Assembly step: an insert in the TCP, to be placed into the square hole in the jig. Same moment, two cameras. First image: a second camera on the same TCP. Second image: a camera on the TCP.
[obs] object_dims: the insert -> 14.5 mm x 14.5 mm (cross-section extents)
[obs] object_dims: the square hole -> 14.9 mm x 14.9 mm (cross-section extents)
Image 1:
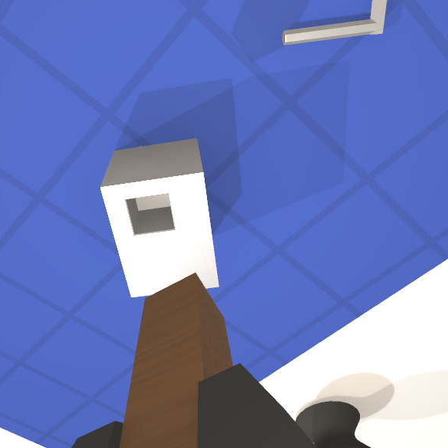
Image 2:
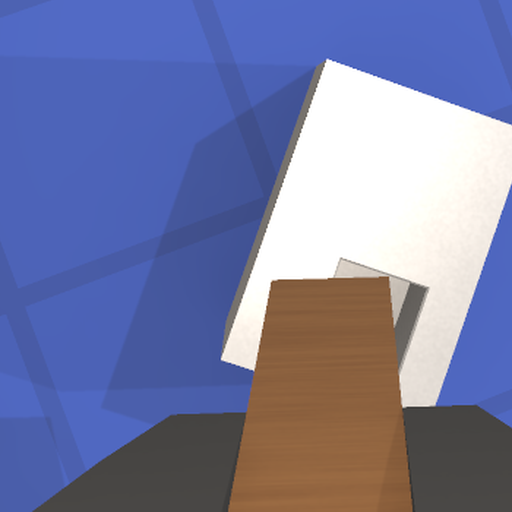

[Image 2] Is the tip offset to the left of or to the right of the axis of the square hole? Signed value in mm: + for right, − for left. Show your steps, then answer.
Tip at (331, 333), square hole at (369, 317)
Gap along the axis ≈ 41.2 mm
Pushed straight in, it lands at (314, 282)
Its miss has a component of 54.5 px left
Scale that way ≈ 6.17 px/mm
Offset = 54.5 / 6.17 = 8.8 mm
Answer: -8.8
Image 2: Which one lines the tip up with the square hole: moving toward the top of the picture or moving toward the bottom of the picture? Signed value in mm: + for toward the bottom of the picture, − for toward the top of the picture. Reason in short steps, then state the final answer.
Tip at (331, 333), square hole at (369, 317)
Gap along the axis ≈ 41.2 mm
Pushed straight in, it lands at (314, 282)
Its miss has a component of 36.9 px toward the top of the picture
Scale that way ≈ 6.2 px/mm
Offset = 36.9 / 6.2 = 6.0 mm
Answer: 6.0
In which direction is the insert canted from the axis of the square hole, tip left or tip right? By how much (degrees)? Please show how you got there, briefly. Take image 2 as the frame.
Tip at (331, 333)
30 mm back along its center line: (327, 454)
If it were straight, that would be at (352, 394)
The difference has a component of 24.1 px left
At about 10.11 px/mm, that's 24.1 / 10.11 = 2.4 mm
Its rear end leans asin(2.4 / 30) = 5° that way, so its tip points right
Answer: Right, 5°
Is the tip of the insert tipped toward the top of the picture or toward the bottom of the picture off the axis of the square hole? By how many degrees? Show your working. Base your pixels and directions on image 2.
Tip at (331, 333)
30 mm back along its center line: (327, 454)
If it were straight, that would be at (352, 394)
The difference has a component of 61.6 px toward the bottom of the picture
At about 10.16 px/mm, that's 61.6 / 10.16 = 6.1 mm
Its rear end leans asin(6.1 / 30) = 12° that way, so its tip points toward the top of the picture
Answer: Up, 12°
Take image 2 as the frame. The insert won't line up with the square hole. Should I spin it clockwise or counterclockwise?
Spin it 21° clockwise.
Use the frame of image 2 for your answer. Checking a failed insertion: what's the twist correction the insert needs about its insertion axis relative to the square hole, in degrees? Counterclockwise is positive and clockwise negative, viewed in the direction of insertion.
-21°
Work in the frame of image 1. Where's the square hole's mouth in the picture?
(150, 215)
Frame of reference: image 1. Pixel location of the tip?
(184, 308)
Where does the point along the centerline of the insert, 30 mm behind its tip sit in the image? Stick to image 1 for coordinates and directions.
(186, 416)
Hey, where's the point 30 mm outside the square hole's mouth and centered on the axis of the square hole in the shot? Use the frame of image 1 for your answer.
(145, 273)
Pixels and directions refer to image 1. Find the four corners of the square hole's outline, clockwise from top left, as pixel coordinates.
(125, 200), (168, 194), (174, 229), (134, 234)
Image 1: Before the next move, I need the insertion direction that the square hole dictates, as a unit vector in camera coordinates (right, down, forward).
[0.00, -0.43, 0.90]
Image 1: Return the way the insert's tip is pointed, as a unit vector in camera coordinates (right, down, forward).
[0.03, -0.23, 0.97]
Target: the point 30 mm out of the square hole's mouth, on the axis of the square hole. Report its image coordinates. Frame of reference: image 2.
(391, 359)
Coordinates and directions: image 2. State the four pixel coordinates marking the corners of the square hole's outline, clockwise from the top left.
(341, 259), (427, 288), (397, 375), (310, 347)
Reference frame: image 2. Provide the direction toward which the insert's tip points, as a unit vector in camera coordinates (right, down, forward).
[-0.03, -0.19, 0.98]
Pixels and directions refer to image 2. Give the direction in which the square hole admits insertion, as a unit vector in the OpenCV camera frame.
[-0.11, 0.01, 0.99]
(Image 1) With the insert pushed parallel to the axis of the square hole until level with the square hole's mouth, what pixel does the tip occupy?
(180, 217)
